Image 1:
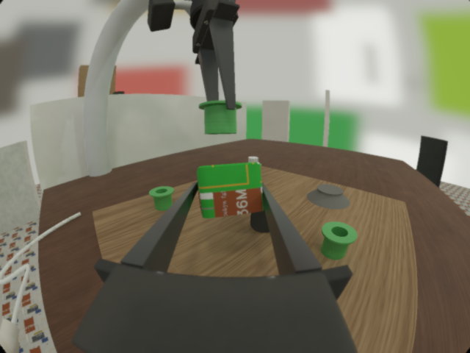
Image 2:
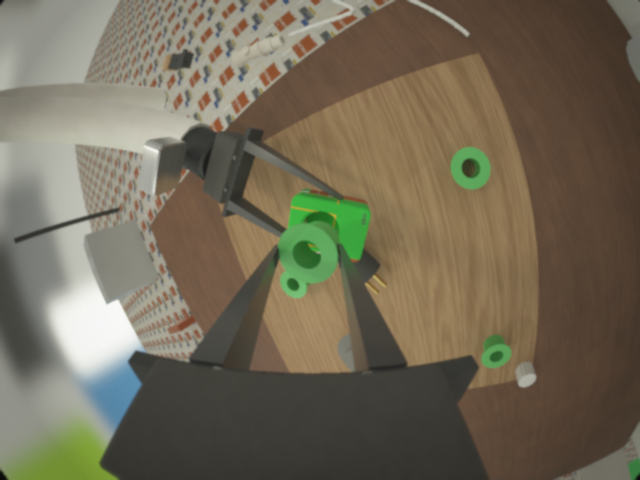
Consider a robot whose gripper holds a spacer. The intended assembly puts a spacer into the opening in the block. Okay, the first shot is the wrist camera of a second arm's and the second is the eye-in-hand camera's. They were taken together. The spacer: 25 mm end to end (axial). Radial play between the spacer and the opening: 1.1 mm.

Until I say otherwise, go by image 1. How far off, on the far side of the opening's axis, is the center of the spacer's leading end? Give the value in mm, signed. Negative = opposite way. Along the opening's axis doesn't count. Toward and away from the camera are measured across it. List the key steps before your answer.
Image 1: leading end at (220,133), opening at (226,166)
Image 2: leading end at (319,240), opening at (320,230)
Let g be the gap along the axis, d the offset away from image 1's camera, and s the offset to the right in image 1
s ≈ -2.6 mm
In image 1 it looks 27.9 mm out along the axis: 1.0 g - 0.05 d = 27.9
In image 2 it looks 2.1 mm across the axis (right is positive): 1.0 d - 0.02 s = 2.1
Solving: g = 28.0 mm, d = 2.0 mm
Final answer: +2.0
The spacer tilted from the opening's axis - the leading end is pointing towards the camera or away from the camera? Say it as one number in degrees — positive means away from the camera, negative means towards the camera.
+11
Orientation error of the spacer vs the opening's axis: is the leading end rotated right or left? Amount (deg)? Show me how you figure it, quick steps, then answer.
Leading end at (220,133)
20 mm back along its center line: (220,110)
If it were straight, that would be at (219,111)
The difference has a component of 1.4 px right
At about 1.16 px/mm, that's 1.4 / 1.16 = 1.2 mm
Its rear end leans asin(1.2 / 20) = 3° that way, so its leading end points left
Final answer: left, 3°
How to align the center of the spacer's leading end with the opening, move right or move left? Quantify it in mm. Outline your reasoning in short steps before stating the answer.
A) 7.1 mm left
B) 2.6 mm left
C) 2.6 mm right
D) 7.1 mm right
Leading end at (220,133), opening at (226,166)
Gap along the axis ≈ 28.0 mm
Pushed straight in, it lands at (223,166)
Its miss has a component of 3.1 px left
Scale that way ≈ 1.21 px/mm
Offset = 3.1 / 1.21 = 2.6 mm
Final answer: C
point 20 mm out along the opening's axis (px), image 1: (224,142)
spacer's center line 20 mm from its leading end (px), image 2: (309,252)
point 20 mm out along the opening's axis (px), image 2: (316,239)
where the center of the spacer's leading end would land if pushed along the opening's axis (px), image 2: (323,228)
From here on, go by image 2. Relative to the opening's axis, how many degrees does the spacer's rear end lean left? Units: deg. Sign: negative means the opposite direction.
+11
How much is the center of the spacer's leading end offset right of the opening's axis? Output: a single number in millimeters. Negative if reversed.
+2.2
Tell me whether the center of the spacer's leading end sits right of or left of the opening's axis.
right
